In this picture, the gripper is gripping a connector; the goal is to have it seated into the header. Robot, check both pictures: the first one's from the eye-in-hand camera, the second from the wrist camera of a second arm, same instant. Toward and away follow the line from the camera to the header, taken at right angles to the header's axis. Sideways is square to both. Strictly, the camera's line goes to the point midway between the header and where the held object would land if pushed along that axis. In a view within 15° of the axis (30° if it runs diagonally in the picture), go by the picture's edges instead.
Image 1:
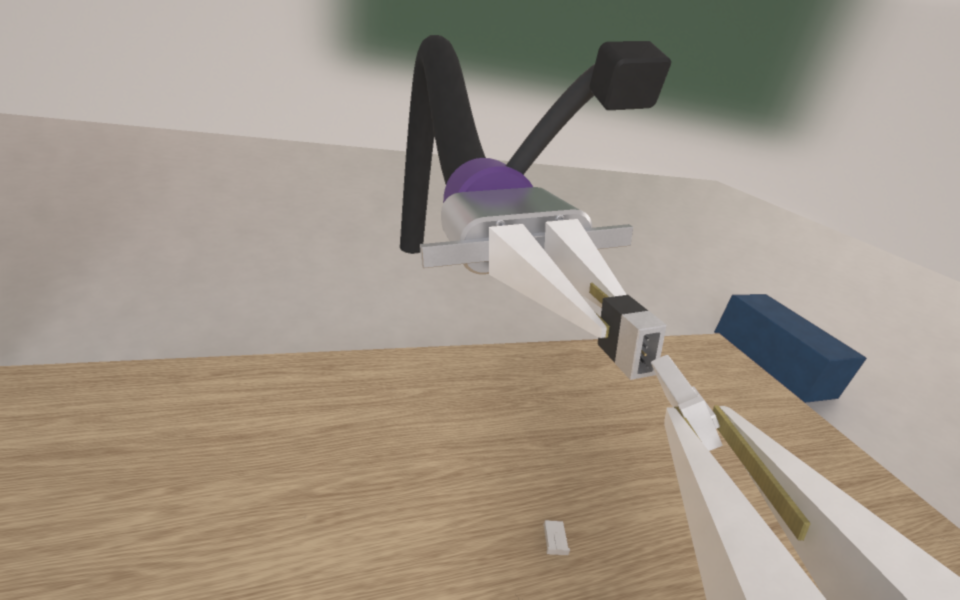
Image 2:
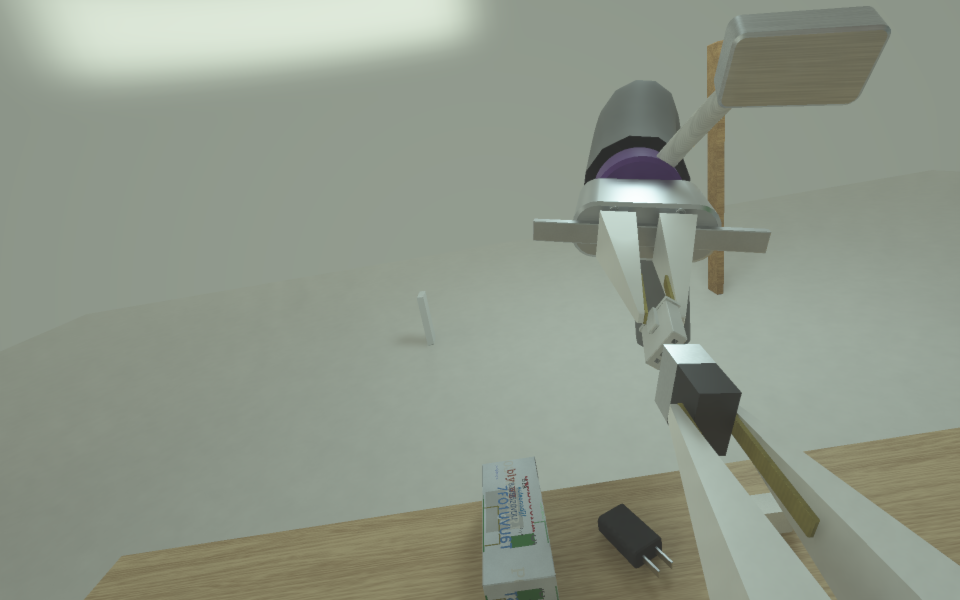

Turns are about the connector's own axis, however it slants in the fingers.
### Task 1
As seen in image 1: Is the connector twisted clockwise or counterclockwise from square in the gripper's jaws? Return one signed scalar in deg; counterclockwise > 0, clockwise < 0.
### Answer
27
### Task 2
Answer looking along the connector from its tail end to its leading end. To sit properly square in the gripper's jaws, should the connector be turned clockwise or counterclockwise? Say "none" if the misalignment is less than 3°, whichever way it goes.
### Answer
clockwise
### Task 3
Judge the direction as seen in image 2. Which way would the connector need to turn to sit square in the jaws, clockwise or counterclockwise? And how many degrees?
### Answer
counterclockwise, 27°
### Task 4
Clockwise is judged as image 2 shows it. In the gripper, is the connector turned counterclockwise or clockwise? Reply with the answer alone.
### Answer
clockwise
